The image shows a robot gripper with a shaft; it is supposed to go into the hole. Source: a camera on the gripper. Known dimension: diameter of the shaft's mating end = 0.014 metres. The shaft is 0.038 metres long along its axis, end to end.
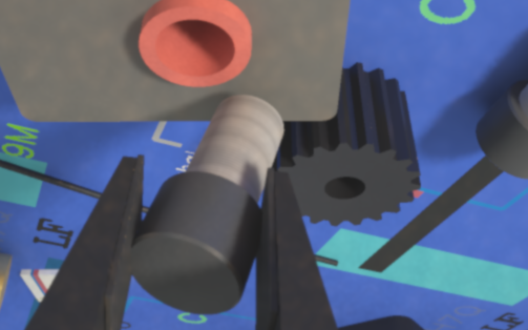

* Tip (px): (249, 123)
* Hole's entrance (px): (195, 49)
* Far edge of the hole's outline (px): (195, 76)
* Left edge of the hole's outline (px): (155, 47)
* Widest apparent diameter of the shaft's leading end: 71 px
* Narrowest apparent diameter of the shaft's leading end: 52 px
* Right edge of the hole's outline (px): (235, 51)
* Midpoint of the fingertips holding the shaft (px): (202, 197)
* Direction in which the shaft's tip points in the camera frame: [0.29, -0.60, 0.74]
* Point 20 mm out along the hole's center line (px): (187, 137)
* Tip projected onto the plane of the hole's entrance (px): (249, 114)
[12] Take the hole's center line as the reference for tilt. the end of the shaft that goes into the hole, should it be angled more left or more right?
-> left
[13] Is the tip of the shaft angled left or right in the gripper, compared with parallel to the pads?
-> Right
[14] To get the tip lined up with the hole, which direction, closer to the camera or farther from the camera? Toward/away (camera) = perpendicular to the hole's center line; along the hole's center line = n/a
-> Closer
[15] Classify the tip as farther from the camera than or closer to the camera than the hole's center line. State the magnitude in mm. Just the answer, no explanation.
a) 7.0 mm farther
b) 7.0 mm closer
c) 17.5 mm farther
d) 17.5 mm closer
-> c
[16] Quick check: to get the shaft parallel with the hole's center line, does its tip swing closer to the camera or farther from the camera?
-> Closer
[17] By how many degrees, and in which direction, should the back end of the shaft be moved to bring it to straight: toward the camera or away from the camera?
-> 10°, away from the camera
